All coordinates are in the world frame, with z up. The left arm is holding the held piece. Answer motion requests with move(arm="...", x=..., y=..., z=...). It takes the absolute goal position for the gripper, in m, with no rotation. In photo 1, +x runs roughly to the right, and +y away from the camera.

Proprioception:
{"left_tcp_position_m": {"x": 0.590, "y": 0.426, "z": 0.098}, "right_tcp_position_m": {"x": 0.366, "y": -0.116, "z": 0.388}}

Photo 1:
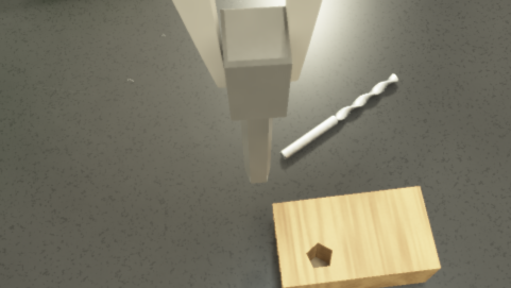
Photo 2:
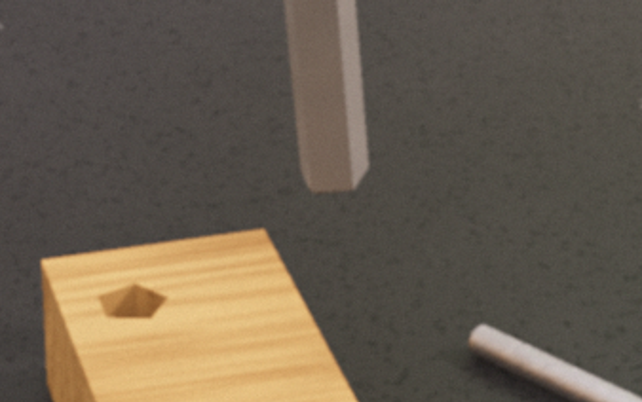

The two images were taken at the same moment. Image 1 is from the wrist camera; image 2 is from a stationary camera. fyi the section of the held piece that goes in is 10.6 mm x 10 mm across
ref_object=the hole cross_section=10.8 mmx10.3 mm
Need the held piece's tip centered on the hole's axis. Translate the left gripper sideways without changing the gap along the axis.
move(arm="left", x=0.611, y=0.389, z=0.098)
